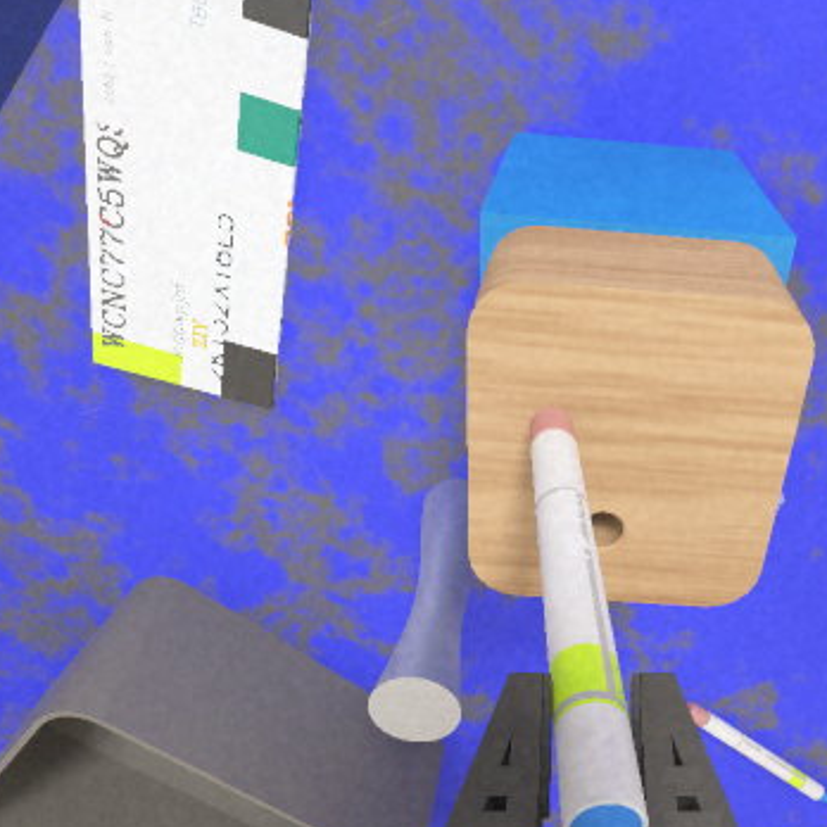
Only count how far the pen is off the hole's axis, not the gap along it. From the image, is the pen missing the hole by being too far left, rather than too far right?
Yes
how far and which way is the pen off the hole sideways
11 mm left
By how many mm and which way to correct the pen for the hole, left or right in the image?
11 mm right
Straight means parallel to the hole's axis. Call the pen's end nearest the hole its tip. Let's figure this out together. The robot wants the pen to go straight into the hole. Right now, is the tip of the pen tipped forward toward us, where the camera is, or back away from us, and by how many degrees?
Back away from us, 3 degrees.
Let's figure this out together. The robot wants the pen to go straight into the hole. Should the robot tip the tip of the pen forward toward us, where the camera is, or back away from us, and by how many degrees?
Forward toward us, 3 degrees.
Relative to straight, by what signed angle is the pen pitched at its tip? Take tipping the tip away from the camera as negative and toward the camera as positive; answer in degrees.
-3°
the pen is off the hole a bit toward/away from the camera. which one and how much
toward, 26 mm
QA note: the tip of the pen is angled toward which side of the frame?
Left
